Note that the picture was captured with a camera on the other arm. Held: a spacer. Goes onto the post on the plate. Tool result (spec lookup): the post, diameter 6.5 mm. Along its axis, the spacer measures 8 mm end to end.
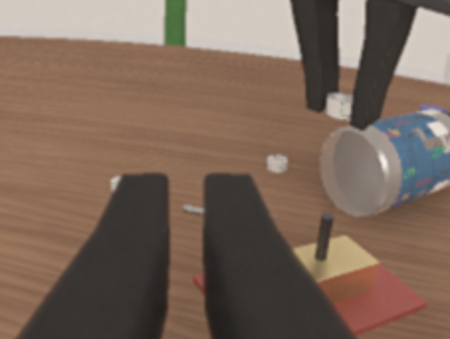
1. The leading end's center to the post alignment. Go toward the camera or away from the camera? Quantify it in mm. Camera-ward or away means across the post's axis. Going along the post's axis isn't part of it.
toward, 0.5 mm
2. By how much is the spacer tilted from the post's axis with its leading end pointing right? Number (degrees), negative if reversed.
0
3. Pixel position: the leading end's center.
(342, 114)
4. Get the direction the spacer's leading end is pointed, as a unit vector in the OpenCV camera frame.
[-0.03, 0.87, 0.49]
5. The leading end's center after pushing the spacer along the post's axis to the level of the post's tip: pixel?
(327, 215)
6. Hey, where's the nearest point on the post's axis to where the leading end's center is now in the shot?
(343, 115)
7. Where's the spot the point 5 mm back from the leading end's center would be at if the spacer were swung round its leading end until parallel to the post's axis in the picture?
(344, 104)
